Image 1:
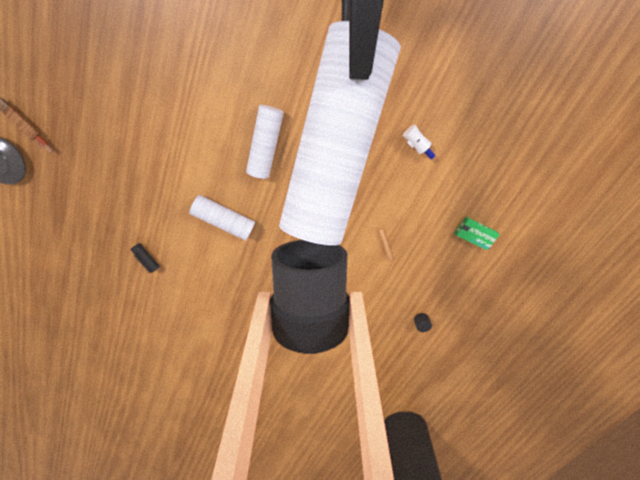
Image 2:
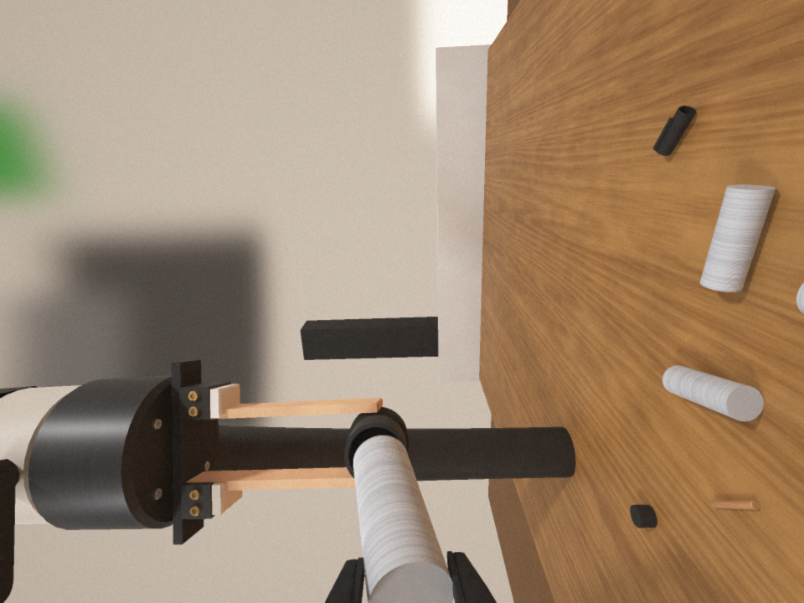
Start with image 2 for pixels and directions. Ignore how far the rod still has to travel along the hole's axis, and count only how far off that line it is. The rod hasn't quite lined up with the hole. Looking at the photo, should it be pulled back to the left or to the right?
It should be pulled back to the left.
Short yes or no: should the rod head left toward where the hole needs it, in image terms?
Yes
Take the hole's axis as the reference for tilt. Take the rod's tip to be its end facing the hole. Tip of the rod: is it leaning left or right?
Left.
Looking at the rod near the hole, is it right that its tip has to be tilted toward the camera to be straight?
No
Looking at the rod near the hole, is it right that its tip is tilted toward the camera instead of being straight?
Yes
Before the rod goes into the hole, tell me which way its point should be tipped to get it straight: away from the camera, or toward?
Away
